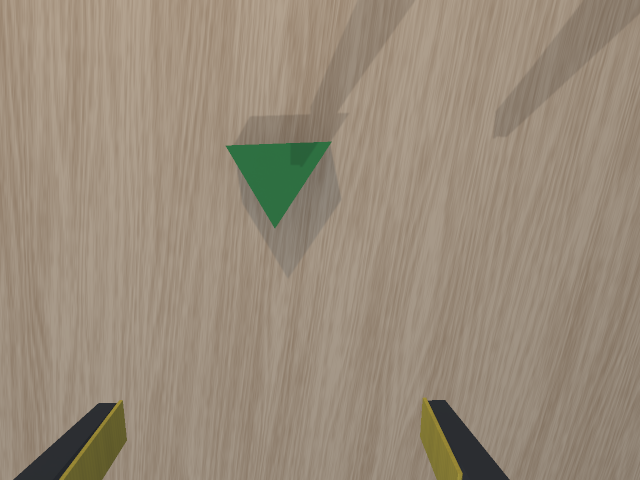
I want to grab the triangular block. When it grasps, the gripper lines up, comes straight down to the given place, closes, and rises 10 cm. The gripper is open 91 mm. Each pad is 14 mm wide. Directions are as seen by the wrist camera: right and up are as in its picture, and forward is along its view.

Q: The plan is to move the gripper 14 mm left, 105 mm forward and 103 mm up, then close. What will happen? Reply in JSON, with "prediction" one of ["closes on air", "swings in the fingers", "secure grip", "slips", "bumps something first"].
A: {"prediction": "secure grip"}

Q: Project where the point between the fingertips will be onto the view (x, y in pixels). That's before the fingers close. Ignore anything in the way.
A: (271, 156)

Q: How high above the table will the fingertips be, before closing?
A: 9 mm
